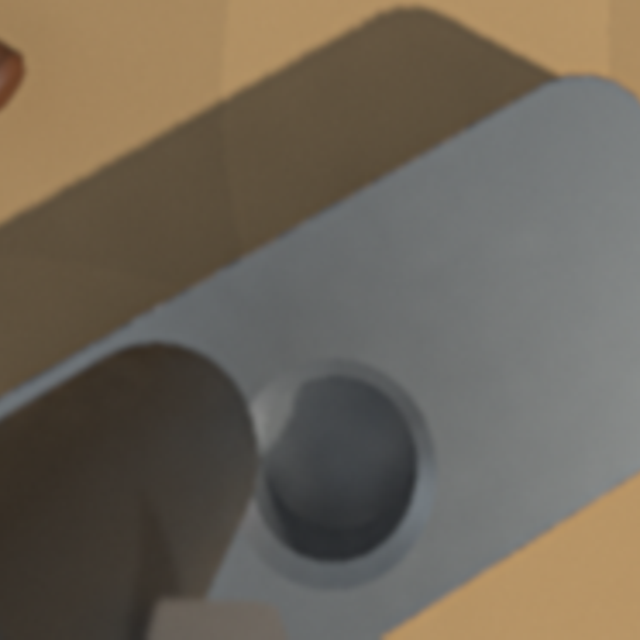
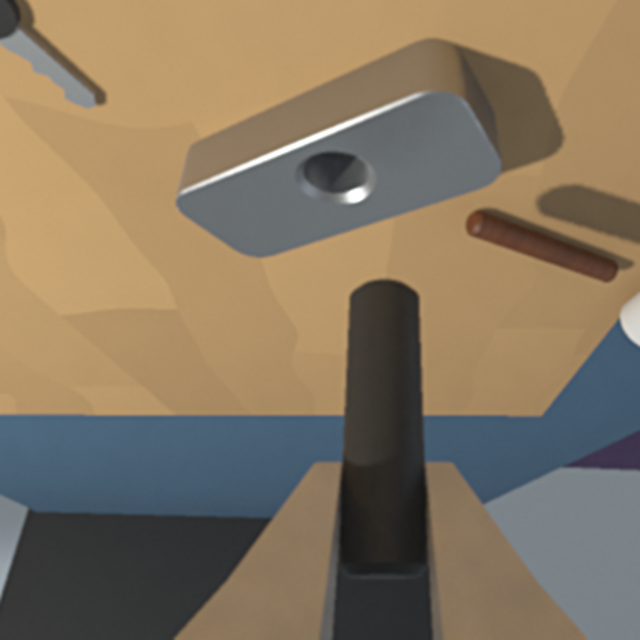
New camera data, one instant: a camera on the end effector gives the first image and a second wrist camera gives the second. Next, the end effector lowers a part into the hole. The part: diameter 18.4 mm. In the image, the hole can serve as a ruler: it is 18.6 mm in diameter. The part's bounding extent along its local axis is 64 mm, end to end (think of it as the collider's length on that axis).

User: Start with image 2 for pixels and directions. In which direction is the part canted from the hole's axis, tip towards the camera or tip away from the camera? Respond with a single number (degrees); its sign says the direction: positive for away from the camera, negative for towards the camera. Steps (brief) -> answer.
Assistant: Tip at (384, 292)
50 mm back along its center line: (383, 499)
If it were straight, that would be at (383, 499)
The difference has a component of 0.0 px away from the camera
At about 0.82 px/mm, that's 0.0 / 0.82 = 0.0 mm
Its rear end leans asin(0.0 / 50) = 0° that way
Answer: 0
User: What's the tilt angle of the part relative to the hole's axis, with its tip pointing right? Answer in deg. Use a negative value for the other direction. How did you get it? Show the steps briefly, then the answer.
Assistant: Tip at (384, 292)
50 mm back along its center line: (383, 499)
If it were straight, that would be at (383, 499)
The difference has a component of 0.0 px right
At about 4.68 px/mm, that's 0.0 / 4.68 = 0.0 mm
Its rear end leans asin(0.0 / 50) = 0° that way
Answer: 0
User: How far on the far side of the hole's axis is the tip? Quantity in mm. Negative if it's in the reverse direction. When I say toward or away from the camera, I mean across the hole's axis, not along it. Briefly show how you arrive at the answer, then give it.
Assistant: Image 2: tip at (384, 292), hole at (335, 178)
Image 1: tip at (154, 454), hole at (333, 471)
Let g be the gap along the axis, d the offset away from image 2's camera, and s the offset to the right in image 2
s ≈ 14.1 mm
In image 2 it looks 28.4 mm out along the axis: 0.77 g + 0.63 d - 0.04 s = 28.4
In image 1 it looks 2.3 mm out along the axis: 0.21 g - 0.96 d + 0.18 s = 2.3
Solving: g = 31.7 mm, d = 7.2 mm
Answer: 7.2
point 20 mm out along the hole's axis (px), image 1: (321, 522)
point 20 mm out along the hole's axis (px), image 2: (332, 238)
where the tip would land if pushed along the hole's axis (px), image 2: (384, 196)
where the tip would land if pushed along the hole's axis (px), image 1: (211, 391)
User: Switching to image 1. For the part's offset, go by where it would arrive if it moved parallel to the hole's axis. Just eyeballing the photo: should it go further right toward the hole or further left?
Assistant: It should go further right.
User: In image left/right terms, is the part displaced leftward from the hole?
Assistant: Yes
